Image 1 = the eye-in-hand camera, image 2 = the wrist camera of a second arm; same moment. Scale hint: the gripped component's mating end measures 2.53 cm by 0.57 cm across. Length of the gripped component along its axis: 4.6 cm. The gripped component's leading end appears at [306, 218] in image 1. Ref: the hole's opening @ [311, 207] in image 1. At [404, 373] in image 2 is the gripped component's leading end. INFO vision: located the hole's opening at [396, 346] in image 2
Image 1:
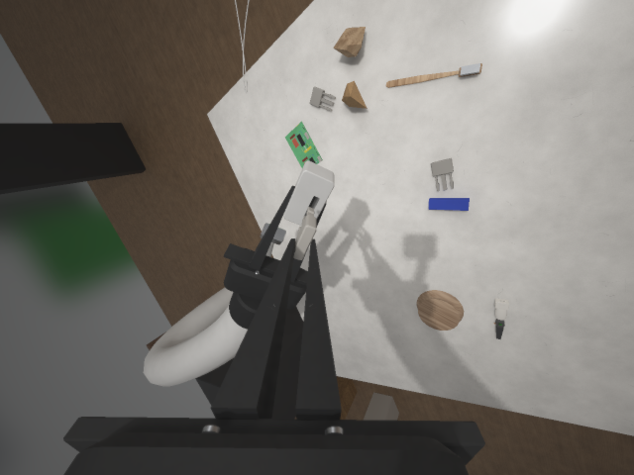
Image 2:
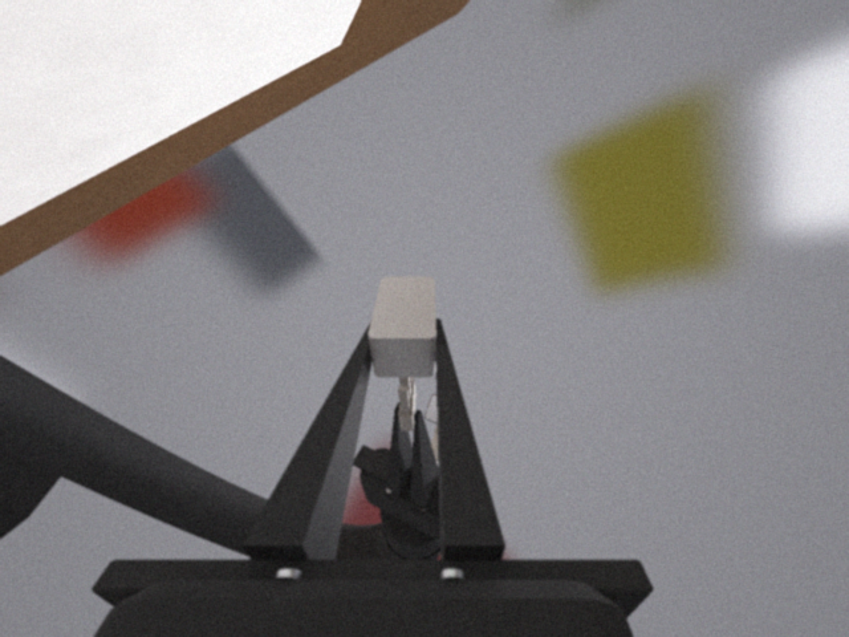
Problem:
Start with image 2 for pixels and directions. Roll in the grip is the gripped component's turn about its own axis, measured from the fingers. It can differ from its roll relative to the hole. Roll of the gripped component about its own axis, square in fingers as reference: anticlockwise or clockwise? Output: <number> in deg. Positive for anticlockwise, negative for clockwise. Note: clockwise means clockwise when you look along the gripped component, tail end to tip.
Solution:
-23
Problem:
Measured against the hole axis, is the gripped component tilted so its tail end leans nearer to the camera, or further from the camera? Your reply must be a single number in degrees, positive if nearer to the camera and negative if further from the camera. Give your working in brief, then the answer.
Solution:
Tip at [404, 373]
30 mm back along its center line: [407, 399]
If it were straight, that would be at [406, 405]
The difference has a component of 5.6 px further from the camera
At about 1.23 px/mm, that's 5.6 / 1.23 = 4.6 mm
Its tail end leans asin(4.6 / 30) = 9° that way, so its tip points nearer to the camera
Answer: -9
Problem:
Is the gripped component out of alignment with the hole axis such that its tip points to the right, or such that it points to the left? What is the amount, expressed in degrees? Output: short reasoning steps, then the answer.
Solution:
Tip at [404, 373]
30 mm back along its center line: [407, 399]
If it were straight, that would be at [406, 405]
The difference has a component of 1.6 px to the right
At about 1.52 px/mm, that's 1.6 / 1.52 = 1.1 mm
Its tail end leans asin(1.1 / 30) = 2° that way, so its tip points to the left
Answer: Left, 2°
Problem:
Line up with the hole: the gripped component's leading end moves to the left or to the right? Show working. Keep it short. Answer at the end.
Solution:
Tip at [404, 373], hole at [396, 346]
Gap along the axis ≈ 20.8 mm
Pushed straight in, it lands at [402, 347]
Its miss has a component of 5.3 px to the right
Scale that way ≈ 1.79 px/mm
Offset = 5.3 / 1.79 = 3.0 mm
Answer: Left
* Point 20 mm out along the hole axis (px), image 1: [310, 218]
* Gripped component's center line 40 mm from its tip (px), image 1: [304, 239]
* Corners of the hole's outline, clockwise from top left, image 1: [313, 195], [320, 198], [309, 219], [303, 217]
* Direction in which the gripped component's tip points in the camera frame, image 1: [-0.01, -0.45, 0.89]
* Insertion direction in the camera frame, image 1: [0.04, -0.57, 0.82]
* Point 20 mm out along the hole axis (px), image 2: [398, 371]
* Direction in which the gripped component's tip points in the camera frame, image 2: [-0.02, -0.70, -0.71]
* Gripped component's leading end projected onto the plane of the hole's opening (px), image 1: [308, 207]
